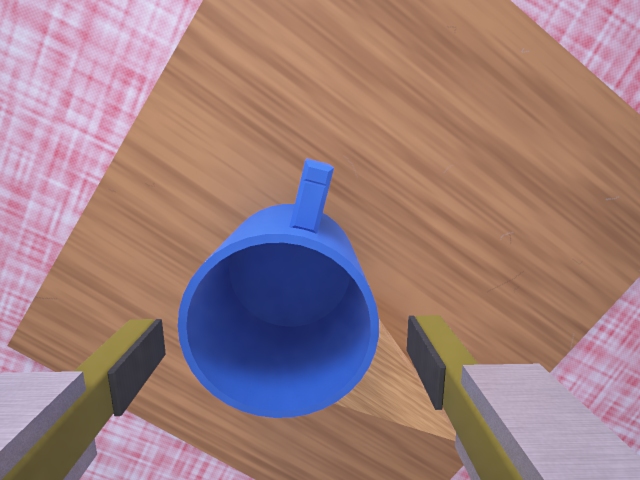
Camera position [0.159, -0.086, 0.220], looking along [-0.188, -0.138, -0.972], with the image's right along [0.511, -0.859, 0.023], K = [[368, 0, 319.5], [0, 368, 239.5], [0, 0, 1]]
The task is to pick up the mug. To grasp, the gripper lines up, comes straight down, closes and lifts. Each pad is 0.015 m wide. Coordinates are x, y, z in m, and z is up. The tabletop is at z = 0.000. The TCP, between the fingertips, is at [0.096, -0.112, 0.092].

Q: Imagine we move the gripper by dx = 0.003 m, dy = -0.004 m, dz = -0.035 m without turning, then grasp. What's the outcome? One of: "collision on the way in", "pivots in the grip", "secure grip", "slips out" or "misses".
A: collision on the way in
